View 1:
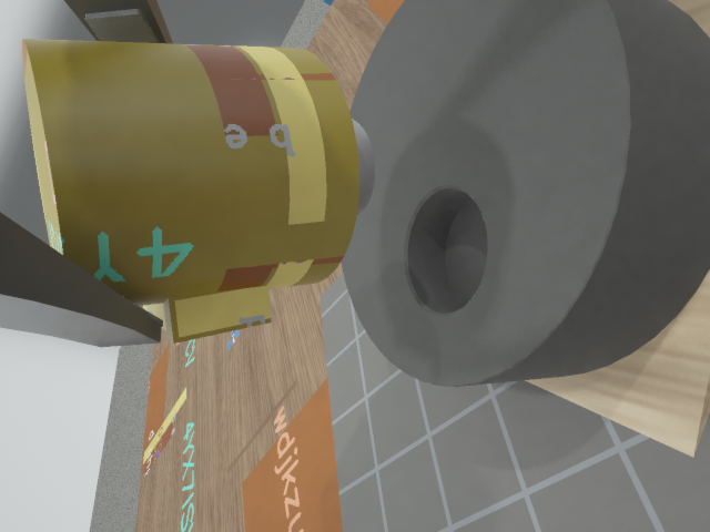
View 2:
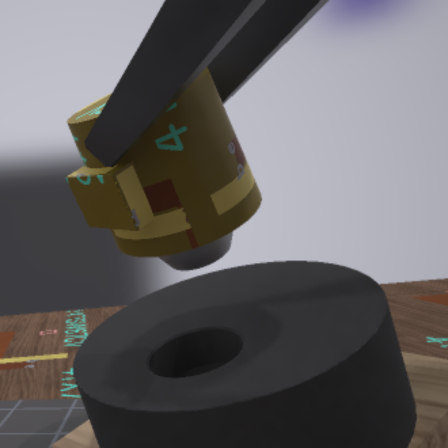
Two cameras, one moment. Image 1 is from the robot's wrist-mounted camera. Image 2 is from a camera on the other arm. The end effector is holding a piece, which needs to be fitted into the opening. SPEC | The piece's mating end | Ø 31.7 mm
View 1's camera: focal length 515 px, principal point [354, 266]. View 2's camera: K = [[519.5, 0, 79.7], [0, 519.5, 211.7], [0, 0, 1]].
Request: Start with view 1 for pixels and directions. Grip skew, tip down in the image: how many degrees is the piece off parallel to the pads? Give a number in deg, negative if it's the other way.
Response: -16
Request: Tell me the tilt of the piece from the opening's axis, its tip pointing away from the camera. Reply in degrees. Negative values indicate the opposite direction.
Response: 5
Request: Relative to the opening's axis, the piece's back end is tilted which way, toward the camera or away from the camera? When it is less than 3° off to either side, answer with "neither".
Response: toward
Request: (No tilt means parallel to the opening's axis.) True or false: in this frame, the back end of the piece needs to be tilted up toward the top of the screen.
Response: True
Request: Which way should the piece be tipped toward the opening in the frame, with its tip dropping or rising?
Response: dropping
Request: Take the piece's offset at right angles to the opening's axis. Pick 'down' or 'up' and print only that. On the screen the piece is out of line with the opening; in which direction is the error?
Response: up
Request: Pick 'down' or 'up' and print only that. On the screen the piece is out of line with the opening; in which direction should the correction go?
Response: down
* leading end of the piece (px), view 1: [347, 168]
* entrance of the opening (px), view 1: [441, 250]
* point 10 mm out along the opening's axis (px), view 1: [411, 248]
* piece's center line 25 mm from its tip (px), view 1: [253, 173]
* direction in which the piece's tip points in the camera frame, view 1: [0.84, -0.14, 0.53]
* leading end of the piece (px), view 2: [199, 252]
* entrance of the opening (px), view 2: [194, 350]
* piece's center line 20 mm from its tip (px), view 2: [180, 207]
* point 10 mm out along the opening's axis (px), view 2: [185, 325]
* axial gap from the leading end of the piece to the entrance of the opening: 30.7 mm
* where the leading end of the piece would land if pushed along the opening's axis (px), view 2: [223, 325]
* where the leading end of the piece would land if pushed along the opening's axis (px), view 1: [443, 183]
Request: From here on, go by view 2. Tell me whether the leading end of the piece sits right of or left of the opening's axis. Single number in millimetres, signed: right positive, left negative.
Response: 13.1
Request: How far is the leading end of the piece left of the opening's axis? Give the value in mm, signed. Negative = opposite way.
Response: -13.1
